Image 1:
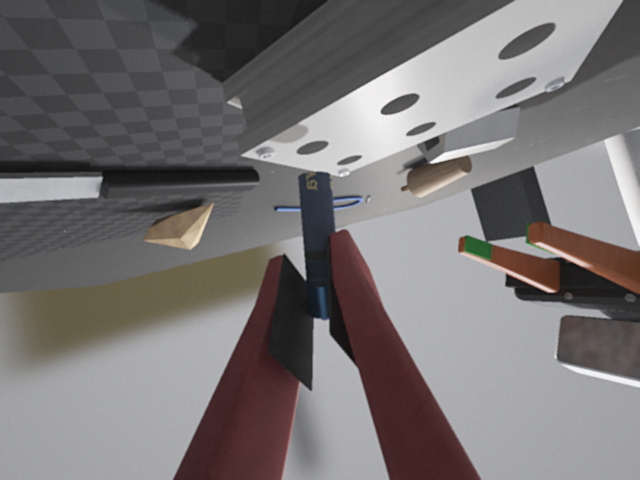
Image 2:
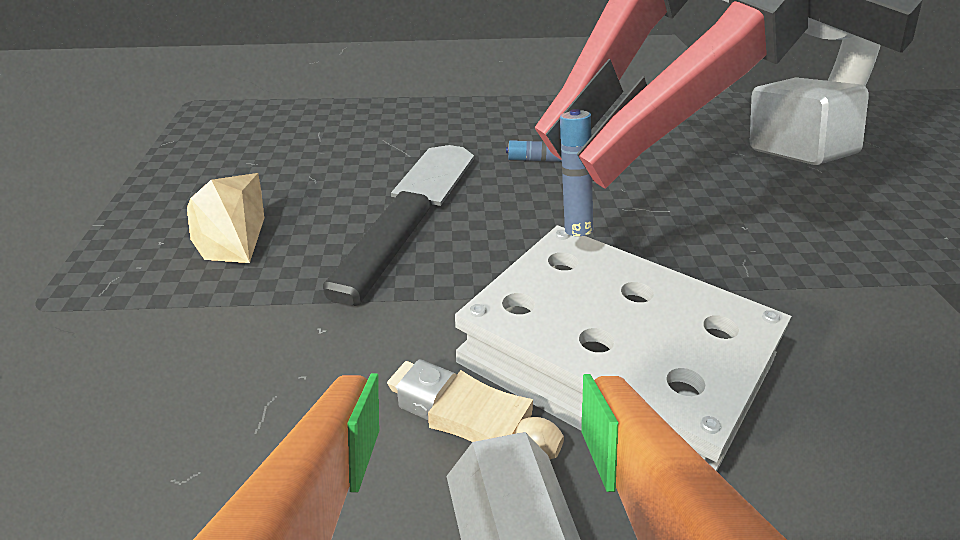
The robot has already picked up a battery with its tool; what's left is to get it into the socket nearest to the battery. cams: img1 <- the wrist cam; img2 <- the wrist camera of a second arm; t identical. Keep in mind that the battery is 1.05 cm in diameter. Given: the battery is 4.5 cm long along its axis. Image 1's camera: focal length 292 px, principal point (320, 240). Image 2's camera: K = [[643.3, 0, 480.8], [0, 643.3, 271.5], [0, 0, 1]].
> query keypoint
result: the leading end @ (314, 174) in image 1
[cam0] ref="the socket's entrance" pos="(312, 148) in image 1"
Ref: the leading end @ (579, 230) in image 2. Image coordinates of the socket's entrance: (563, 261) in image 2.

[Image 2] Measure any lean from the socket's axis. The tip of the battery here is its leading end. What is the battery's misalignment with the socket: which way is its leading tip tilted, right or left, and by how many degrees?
Right, 8 degrees
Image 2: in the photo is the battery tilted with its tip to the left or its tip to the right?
right
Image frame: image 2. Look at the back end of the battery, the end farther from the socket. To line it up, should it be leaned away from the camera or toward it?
Toward it
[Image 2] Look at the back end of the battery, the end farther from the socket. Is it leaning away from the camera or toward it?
Away
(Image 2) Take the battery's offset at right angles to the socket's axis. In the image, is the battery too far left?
No
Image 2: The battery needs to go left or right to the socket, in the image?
Left
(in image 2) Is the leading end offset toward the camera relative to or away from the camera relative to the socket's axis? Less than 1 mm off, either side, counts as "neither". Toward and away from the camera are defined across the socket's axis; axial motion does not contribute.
Away
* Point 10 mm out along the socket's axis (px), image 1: (320, 176)
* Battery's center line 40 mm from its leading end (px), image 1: (324, 302)
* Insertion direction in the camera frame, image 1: [-0.26, -0.96, 0.04]
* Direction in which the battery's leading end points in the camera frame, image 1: [-0.08, -1.00, 0.00]
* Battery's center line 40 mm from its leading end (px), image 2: (575, 125)
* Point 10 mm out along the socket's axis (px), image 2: (565, 239)
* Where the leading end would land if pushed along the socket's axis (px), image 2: (576, 254)
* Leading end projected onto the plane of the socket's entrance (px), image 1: (305, 142)
